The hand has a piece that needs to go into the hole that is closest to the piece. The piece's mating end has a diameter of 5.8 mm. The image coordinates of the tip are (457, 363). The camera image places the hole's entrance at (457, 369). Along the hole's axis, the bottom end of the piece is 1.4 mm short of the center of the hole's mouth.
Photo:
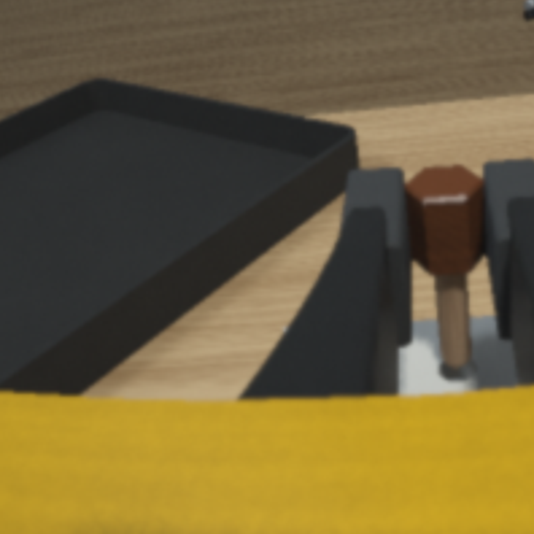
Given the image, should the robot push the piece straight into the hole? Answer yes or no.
Yes. It's lined up and straight, so push it straight in.
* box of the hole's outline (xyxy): [437, 356, 477, 382]
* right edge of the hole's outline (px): (477, 367)
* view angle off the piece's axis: 48 degrees
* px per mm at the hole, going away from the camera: 3.6
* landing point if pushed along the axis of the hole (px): (457, 369)
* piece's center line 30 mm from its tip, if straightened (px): (447, 225)
